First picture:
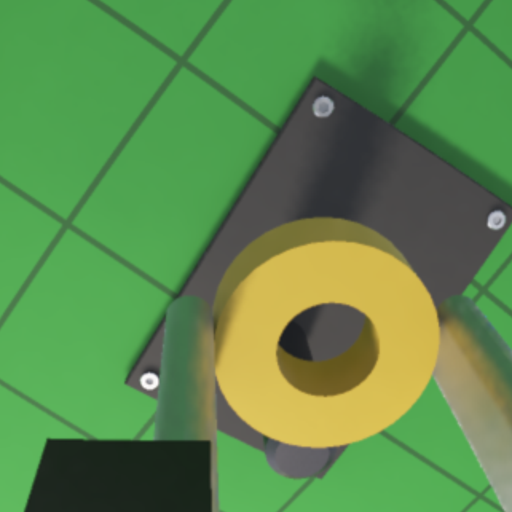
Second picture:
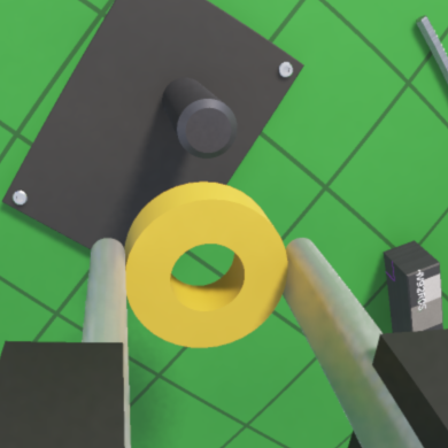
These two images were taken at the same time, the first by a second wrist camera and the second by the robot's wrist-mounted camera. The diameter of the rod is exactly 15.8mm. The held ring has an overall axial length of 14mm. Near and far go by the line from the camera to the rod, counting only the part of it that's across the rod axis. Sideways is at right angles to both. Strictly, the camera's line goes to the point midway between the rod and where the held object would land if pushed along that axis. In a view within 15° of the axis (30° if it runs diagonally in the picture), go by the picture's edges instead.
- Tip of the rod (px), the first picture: (302, 455)
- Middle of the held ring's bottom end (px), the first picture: (317, 318)
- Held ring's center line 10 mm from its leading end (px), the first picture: (325, 340)
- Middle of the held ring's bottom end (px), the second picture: (200, 254)
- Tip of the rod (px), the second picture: (208, 130)
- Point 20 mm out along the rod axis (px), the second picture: (222, 148)
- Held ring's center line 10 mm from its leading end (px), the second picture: (205, 270)
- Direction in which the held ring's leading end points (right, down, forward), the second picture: [0.00, -0.36, 0.93]
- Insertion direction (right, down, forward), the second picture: [0.01, -0.36, 0.93]
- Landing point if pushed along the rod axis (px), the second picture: (199, 251)
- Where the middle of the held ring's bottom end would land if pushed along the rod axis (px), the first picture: (316, 313)

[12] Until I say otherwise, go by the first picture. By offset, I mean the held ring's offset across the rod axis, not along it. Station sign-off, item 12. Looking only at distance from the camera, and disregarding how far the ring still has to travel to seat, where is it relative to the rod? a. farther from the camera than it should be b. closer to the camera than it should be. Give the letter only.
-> b

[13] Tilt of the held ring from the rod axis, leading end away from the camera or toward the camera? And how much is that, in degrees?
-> 0 degrees

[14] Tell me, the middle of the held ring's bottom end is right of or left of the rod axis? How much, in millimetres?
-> Right, 10.1 mm
